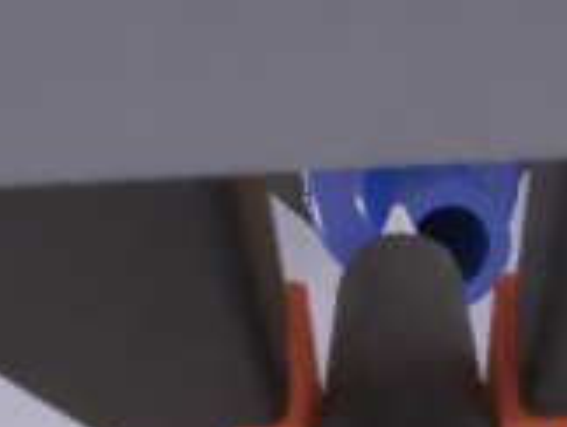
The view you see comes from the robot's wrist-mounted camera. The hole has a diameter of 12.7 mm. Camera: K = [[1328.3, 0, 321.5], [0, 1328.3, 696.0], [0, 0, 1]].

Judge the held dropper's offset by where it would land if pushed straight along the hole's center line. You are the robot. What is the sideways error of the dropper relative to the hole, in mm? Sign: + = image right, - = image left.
-8.6 mm
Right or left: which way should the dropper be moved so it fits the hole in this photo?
right
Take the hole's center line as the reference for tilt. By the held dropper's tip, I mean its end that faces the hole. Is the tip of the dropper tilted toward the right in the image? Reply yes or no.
yes
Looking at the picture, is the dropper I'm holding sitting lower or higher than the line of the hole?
higher
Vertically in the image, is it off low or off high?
High
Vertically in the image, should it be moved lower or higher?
Lower
